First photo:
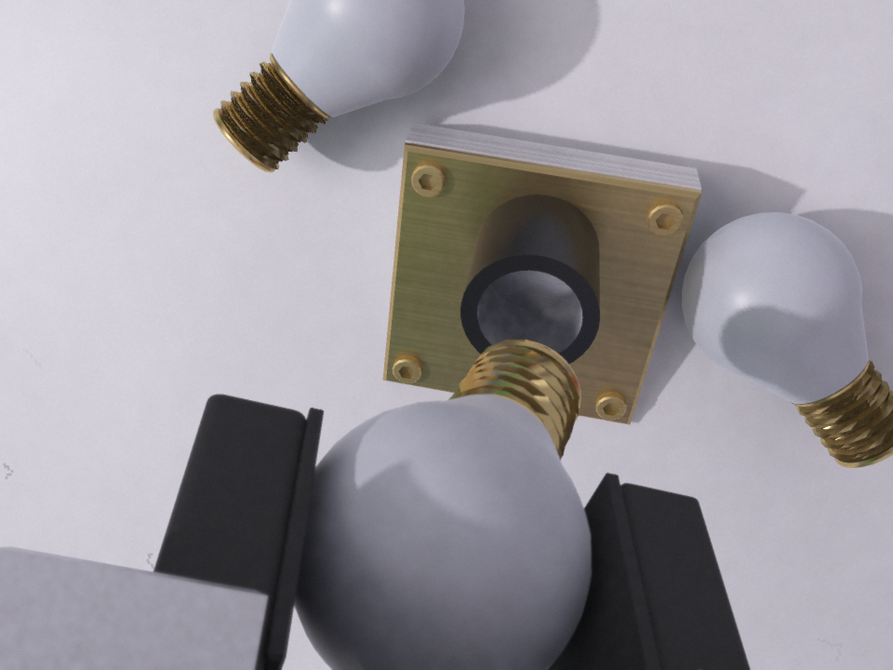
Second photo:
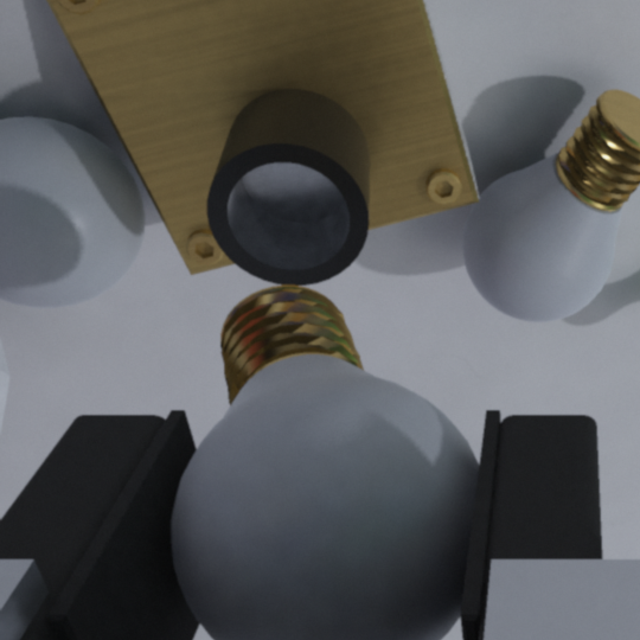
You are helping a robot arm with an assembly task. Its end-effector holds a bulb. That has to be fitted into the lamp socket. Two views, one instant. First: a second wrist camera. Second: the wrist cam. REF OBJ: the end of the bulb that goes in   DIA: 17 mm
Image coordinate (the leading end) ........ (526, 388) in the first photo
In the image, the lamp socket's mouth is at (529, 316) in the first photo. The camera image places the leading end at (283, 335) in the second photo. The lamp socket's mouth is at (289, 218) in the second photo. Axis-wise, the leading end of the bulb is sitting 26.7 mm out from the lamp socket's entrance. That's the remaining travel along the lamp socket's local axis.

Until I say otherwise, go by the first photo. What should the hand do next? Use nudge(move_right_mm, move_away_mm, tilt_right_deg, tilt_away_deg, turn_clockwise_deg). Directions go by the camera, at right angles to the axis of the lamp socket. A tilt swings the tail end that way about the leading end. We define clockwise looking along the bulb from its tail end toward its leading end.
nudge(-0.7, 4.4, 12, 6, 0)

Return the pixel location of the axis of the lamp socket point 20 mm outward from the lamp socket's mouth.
(521, 385)

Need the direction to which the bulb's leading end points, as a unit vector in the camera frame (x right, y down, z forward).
[0.34, -0.42, 0.84]

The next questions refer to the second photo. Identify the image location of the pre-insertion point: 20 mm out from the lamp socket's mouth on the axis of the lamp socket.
(278, 282)

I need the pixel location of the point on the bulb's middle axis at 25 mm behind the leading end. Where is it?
(317, 453)

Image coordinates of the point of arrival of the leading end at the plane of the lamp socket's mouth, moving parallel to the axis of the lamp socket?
(297, 243)

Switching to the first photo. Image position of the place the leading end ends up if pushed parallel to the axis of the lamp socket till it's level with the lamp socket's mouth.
(536, 295)
